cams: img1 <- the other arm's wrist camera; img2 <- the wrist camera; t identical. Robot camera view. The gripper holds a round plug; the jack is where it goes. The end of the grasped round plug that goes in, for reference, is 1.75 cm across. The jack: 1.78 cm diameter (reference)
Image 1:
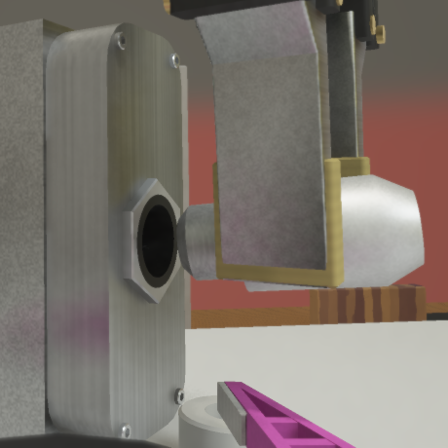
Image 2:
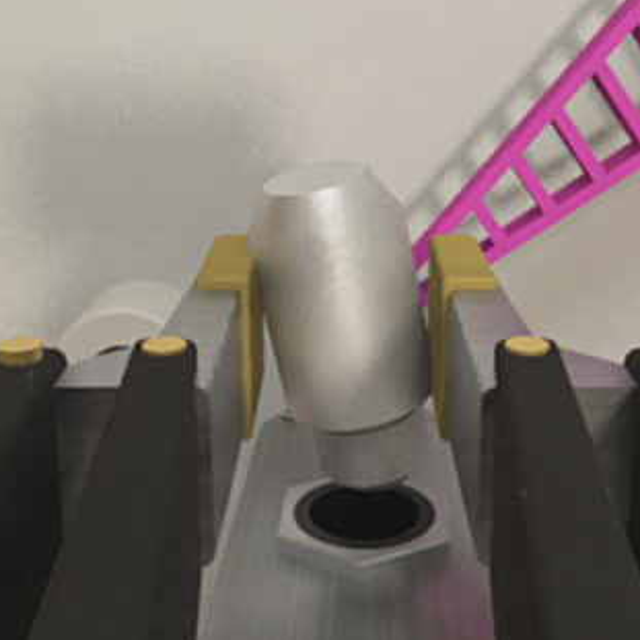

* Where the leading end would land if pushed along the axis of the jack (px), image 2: [378, 511]
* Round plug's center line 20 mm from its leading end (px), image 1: [271, 237]

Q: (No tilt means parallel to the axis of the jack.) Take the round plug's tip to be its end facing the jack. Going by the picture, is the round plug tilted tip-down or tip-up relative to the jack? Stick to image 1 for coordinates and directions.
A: tip-down

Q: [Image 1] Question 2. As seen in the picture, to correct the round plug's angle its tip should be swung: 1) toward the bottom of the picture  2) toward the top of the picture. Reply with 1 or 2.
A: 2
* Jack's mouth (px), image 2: [364, 511]

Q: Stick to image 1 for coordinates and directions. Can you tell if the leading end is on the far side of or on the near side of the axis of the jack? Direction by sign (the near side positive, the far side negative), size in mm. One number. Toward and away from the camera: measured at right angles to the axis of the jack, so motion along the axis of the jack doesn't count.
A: 2.3

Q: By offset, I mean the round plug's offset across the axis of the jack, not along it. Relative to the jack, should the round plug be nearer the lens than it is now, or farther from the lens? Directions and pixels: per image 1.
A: Farther

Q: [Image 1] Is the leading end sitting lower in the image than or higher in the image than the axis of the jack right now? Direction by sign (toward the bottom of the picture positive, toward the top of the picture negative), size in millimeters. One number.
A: 0.3
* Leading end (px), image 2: [379, 468]
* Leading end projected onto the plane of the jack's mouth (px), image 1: [154, 241]
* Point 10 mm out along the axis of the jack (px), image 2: [364, 453]
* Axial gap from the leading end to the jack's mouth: 7.5 mm
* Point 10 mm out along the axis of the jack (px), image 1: [197, 242]
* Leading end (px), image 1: [183, 243]
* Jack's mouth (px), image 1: [158, 240]

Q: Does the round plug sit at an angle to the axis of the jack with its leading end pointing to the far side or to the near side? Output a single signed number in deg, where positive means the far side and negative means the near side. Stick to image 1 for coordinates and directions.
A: -11

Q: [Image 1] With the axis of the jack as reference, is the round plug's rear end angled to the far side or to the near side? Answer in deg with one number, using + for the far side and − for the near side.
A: 11

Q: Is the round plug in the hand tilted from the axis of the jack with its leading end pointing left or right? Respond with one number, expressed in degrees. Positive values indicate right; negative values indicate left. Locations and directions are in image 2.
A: 11

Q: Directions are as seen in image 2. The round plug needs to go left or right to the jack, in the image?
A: Left

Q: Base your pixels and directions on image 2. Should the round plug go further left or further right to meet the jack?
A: left
